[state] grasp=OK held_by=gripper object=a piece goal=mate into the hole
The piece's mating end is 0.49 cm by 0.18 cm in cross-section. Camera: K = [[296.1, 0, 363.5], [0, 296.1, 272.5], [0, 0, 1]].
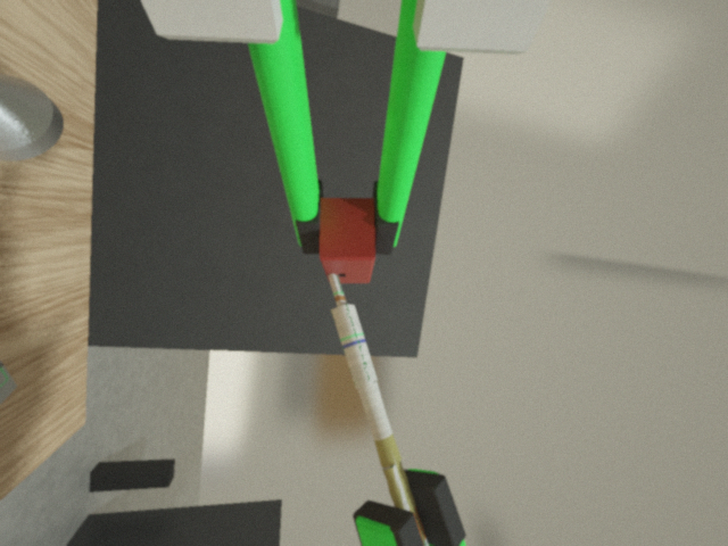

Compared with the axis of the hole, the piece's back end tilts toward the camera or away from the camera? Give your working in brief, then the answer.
If it were straight, the piece would be seen about 77° from end-on
It's seen about 74° from end-on
Its back end leans 77 - 74 = 3° toward the camera, so its leading end points away from the camera
Final answer: Toward
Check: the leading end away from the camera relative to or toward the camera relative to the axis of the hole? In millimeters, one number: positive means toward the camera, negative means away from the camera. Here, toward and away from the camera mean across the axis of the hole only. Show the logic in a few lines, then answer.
Leading end at (332, 275), hole at (342, 275)
Gap along the axis ≈ 0.5 mm
Pushed straight in, it lands at (332, 274)
Its miss has a component of 1.1 px toward the camera
Scale that way ≈ 0.62 px/mm
Offset = 1.1 / 0.62 = 1.8 mm
Final answer: +1.8
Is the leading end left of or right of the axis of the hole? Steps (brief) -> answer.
Leading end at (332, 275), hole at (342, 275)
Gap along the axis ≈ 0.5 mm
Pushed straight in, it lands at (332, 274)
Its miss has a component of 9.1 px left
Scale that way ≈ 2.64 px/mm
Offset = 9.1 / 2.64 = 3.4 mm
Final answer: Left
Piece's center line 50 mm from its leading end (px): (375, 413)
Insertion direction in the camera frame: [-0.02, -0.97, 0.24]
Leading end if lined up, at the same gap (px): (342, 276)
